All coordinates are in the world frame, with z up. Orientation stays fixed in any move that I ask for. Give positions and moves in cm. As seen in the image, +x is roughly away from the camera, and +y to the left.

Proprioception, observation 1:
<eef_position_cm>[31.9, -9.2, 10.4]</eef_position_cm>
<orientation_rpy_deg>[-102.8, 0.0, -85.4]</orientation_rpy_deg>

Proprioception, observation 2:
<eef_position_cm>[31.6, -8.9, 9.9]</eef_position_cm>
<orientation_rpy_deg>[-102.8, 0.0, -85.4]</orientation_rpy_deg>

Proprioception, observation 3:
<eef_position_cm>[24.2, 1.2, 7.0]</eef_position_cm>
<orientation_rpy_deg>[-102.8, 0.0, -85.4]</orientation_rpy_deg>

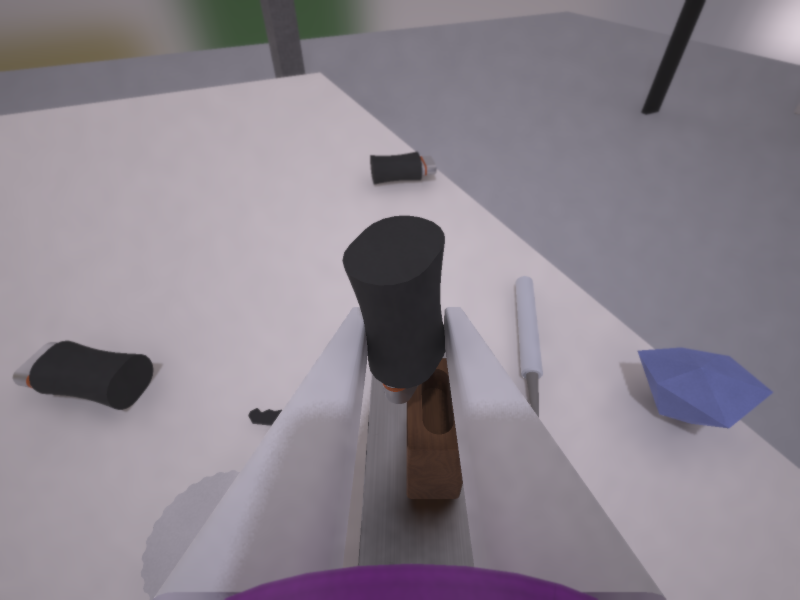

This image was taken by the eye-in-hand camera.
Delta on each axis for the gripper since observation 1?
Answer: [-7.7, 10.4, -3.4]
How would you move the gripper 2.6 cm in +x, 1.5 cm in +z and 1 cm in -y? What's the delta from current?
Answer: [2.6, -1.0, 1.5]
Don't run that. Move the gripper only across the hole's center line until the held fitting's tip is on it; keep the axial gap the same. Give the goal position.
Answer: [24.0, 0.2, 7.0]
